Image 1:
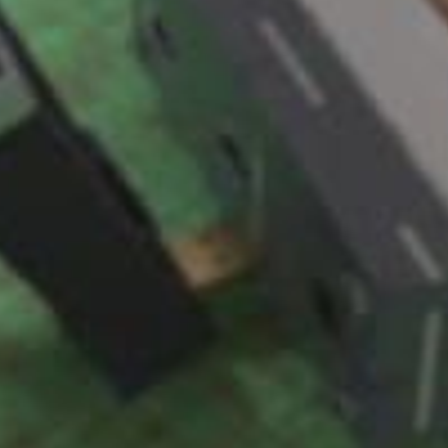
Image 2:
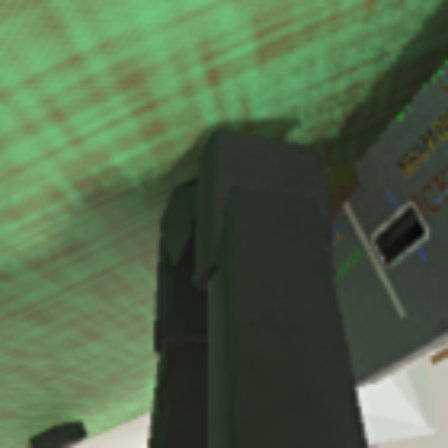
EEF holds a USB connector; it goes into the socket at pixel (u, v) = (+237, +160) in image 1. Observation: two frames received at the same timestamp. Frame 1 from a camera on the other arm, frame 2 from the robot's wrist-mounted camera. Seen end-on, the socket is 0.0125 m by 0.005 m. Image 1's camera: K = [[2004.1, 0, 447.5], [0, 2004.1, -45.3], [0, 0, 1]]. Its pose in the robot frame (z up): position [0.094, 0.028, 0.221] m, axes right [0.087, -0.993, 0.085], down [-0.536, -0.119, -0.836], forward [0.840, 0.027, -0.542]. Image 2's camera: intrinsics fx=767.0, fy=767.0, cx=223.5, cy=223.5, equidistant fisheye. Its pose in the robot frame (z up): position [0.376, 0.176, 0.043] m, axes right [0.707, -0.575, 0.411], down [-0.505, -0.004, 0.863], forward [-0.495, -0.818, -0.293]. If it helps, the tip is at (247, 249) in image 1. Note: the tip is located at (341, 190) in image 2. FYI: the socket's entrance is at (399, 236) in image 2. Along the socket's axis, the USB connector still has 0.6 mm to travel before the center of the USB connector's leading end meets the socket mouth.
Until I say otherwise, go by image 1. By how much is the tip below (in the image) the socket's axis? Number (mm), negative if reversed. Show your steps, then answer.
Tip at (247, 249), socket at (237, 160)
Gap along the axis ≈ 0.6 mm
Pushed straight in, it lands at (250, 248)
Its miss has a component of 88.4 px down in the image
Scale that way ≈ 6.44 px/mm
Offset = 88.4 / 6.44 = 13.7 mm
=> 13.7
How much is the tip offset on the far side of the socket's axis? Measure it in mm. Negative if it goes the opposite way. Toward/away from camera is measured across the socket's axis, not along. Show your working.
Image 1: tip at (247, 249), socket at (237, 160)
Image 2: tip at (341, 190), socket at (399, 236)
Let g be the gap along the axis, d the offset away from image 1's camera, and s the offset downward in image 1
s ≈ 13.7 mm
In image 1 it looks 1.4 mm out along the axis: 0.96 g + 0.29 d - 0.01 s = 1.4
In image 2 it looks -10.3 mm across the axis (down is positive): -0.83 d - 0.56 s = -10.3
Solving: g = 0.6 mm, d = 3.2 mm
=> 3.2
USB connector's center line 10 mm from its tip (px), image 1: (187, 270)
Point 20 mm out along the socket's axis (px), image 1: (113, 188)
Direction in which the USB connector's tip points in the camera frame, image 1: [0.88, -0.27, 0.39]
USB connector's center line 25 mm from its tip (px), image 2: (203, 221)
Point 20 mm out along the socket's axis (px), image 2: (294, 273)
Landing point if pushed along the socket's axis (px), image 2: (344, 190)
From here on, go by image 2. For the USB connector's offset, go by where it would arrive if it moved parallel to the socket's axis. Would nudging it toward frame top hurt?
Yes
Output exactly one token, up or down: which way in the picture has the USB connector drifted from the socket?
up
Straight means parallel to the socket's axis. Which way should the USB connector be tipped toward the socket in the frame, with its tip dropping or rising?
rising
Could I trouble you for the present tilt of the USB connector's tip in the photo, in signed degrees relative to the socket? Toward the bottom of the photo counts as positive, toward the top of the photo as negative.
+4°
